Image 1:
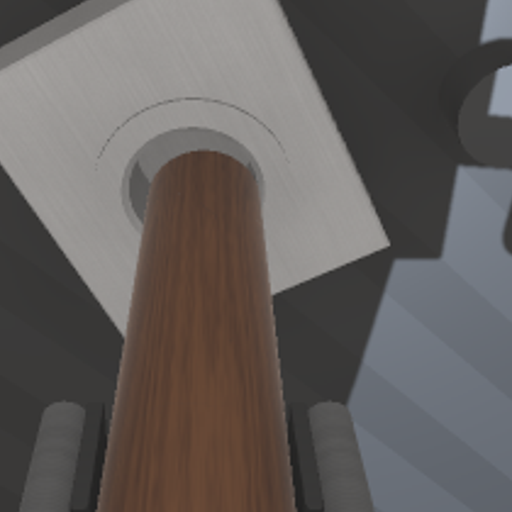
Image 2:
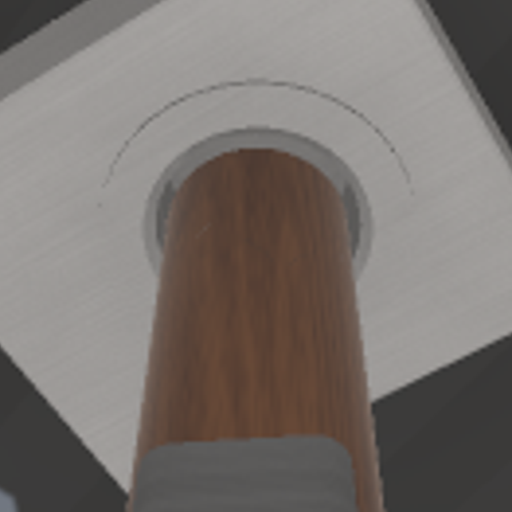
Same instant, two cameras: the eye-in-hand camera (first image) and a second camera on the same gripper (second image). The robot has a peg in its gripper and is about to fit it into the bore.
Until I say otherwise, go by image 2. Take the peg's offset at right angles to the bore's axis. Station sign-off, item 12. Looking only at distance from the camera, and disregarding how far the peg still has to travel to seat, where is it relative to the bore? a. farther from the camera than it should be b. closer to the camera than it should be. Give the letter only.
b
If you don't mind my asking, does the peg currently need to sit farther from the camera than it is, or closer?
farther
